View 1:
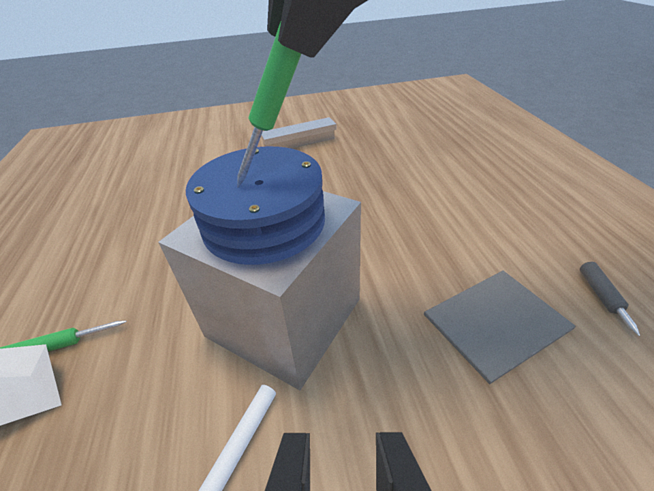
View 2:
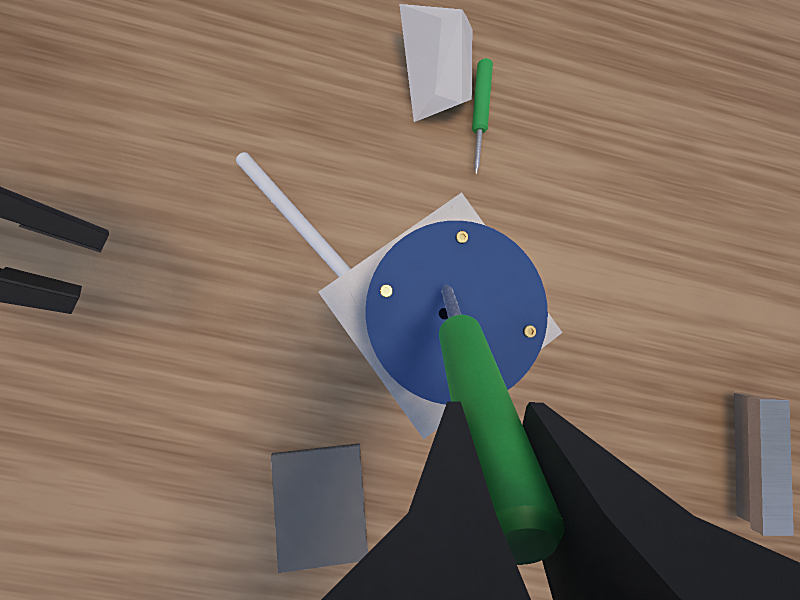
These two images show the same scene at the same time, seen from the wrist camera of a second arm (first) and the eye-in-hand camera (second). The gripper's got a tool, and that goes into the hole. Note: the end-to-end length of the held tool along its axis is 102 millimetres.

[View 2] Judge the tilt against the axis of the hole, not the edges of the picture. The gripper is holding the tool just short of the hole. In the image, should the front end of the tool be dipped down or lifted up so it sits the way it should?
down
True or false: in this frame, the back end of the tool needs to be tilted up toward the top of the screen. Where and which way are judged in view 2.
True
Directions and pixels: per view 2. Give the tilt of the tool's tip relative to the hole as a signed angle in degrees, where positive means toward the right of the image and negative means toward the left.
+4°
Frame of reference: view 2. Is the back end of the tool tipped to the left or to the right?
left
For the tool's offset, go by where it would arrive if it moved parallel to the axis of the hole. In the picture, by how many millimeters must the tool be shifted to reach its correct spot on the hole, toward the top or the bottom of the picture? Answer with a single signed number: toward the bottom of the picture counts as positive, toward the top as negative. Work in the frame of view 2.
+12.6 mm
